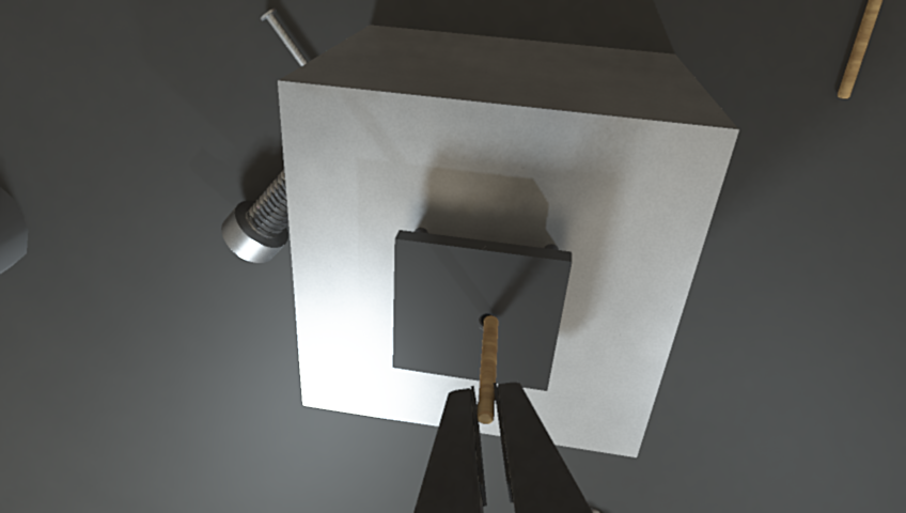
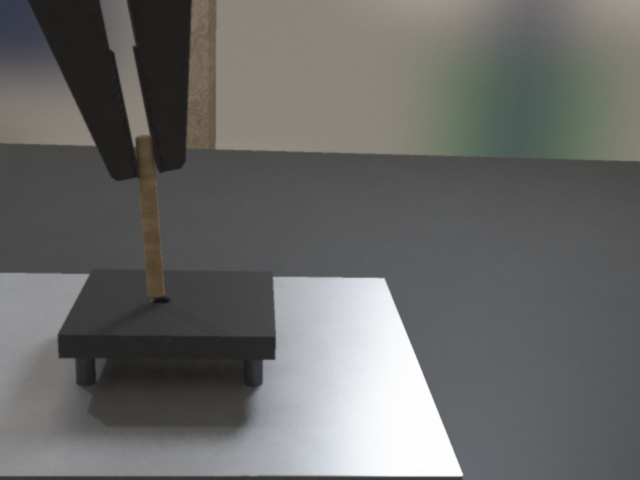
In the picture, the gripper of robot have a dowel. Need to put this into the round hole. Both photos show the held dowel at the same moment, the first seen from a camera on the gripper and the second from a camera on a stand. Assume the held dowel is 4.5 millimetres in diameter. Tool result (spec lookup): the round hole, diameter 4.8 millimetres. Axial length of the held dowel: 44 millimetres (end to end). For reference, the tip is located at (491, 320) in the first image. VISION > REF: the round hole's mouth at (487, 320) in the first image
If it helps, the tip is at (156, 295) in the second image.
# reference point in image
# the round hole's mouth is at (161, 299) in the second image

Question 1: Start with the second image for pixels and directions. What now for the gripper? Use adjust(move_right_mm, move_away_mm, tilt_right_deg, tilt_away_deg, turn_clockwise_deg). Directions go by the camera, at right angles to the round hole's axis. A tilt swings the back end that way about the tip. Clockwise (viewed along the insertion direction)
adjust(1.3, 1.1, 3, 1, 0)
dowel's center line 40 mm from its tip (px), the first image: (486, 407)
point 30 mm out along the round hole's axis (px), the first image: (477, 383)
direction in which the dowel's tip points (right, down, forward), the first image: [0.09, -0.47, 0.88]
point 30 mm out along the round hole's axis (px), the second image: (159, 193)
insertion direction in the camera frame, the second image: [-0.04, 0.96, 0.29]
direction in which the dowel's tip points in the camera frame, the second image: [0.02, 0.95, 0.32]
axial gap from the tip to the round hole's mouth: 0.0016 m
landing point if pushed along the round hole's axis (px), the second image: (156, 301)
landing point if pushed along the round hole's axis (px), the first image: (491, 318)
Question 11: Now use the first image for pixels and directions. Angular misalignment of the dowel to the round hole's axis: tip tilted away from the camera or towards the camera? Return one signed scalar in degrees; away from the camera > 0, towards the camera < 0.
2
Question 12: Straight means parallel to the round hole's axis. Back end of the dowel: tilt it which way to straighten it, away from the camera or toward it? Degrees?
Away from the camera, 2°
